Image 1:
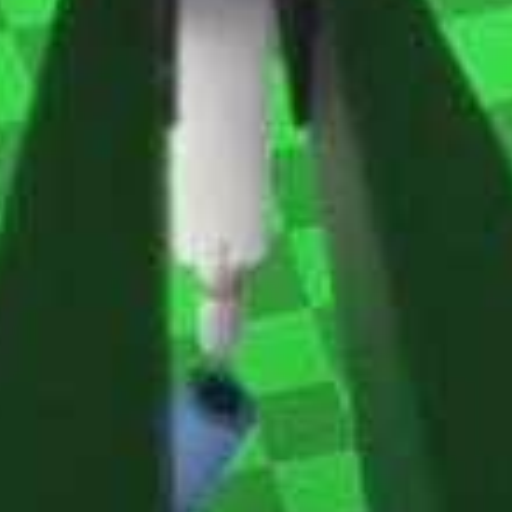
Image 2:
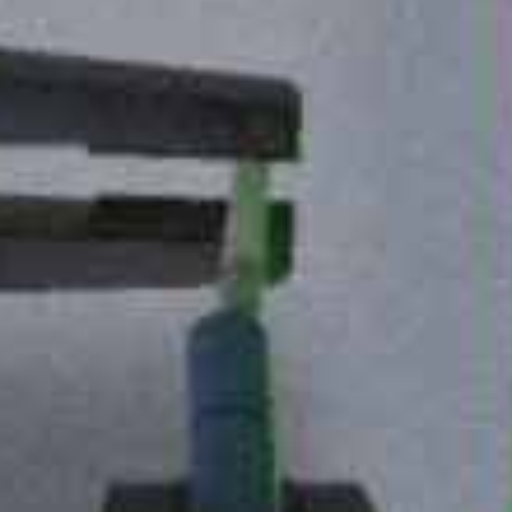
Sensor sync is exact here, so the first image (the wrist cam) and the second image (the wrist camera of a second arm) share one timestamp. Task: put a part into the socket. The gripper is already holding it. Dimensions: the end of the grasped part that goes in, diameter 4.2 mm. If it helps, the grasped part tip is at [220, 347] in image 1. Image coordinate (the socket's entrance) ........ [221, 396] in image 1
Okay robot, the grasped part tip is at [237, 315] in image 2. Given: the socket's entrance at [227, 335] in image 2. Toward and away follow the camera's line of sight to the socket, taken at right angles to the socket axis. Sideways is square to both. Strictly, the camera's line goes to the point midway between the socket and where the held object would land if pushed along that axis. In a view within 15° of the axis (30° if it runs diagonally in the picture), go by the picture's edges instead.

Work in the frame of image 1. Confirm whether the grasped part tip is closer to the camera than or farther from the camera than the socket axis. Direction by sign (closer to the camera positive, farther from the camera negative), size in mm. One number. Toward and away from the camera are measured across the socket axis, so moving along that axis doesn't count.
-0.2

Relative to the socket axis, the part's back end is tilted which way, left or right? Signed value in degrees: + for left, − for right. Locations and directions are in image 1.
+23

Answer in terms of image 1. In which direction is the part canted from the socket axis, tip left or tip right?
Right
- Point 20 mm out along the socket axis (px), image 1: [316, 243]
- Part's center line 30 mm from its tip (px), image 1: [223, 61]
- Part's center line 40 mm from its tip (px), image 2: [251, 183]
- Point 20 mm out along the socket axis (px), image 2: [222, 187]
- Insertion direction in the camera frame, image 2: [0.00, 0.80, -0.60]
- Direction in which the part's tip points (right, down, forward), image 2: [-0.08, 0.49, -0.87]
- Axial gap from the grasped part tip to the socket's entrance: 4.5 mm
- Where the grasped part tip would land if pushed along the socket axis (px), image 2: [239, 351]
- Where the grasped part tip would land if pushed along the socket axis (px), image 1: [199, 380]
